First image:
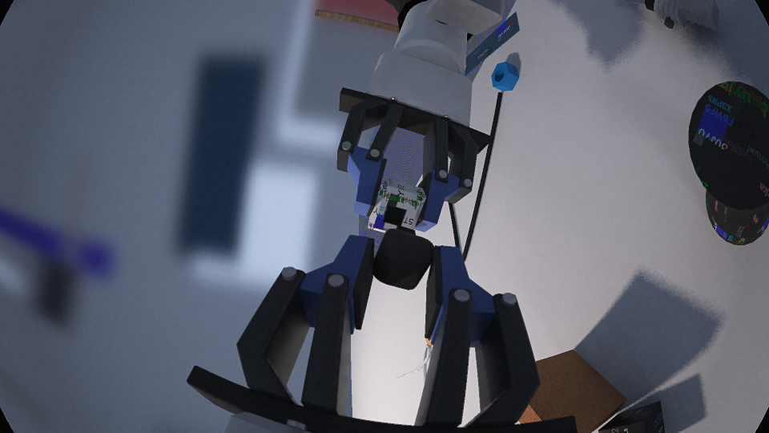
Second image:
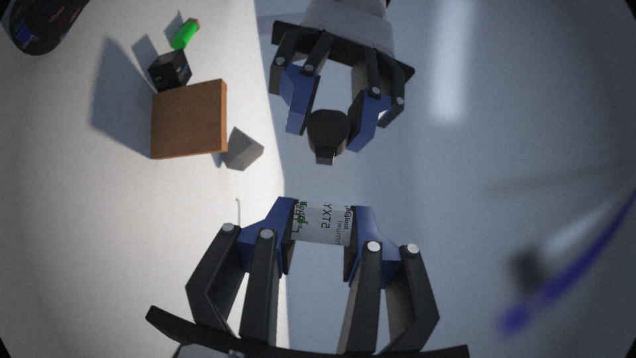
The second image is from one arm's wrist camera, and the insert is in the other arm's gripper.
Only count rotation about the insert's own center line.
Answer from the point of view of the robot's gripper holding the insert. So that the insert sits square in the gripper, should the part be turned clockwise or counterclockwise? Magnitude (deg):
counterclockwise, 16 degrees
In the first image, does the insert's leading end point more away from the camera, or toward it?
away
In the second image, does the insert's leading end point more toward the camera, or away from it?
toward
